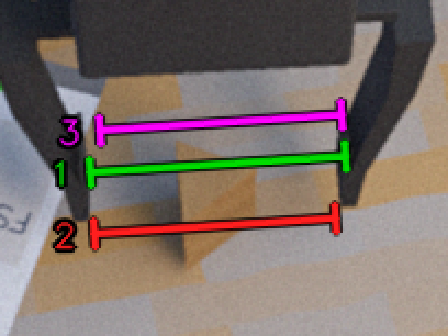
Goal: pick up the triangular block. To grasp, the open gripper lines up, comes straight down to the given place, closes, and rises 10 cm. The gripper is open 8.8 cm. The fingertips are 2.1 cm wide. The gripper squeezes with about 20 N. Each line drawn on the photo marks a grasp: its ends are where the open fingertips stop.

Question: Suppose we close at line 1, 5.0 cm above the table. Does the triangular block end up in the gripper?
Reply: No
